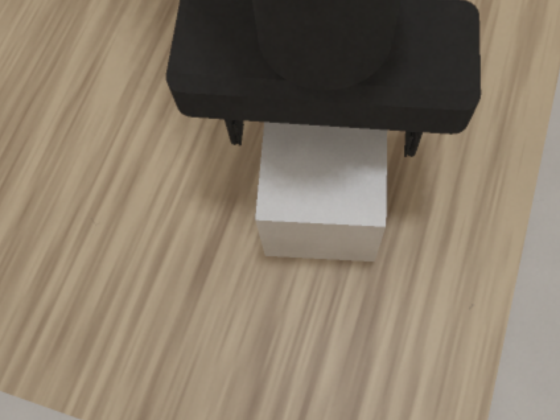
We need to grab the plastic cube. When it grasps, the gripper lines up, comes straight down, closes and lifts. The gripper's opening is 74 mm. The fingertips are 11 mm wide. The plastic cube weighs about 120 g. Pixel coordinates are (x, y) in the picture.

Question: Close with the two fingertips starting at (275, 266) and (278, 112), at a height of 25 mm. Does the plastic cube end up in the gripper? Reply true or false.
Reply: true
